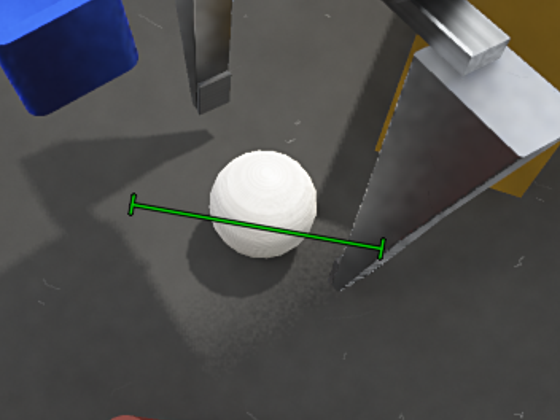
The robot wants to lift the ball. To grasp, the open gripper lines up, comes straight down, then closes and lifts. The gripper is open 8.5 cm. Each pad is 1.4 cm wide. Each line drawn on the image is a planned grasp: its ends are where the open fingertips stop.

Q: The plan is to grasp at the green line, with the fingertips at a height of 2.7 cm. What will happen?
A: It slips out of the fingers as they lift.
